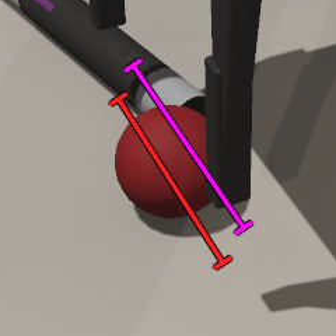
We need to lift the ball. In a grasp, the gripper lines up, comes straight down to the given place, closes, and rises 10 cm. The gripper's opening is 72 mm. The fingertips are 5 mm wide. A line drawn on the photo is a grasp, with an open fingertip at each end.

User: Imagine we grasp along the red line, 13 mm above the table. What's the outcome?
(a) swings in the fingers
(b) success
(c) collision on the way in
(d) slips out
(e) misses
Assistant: b
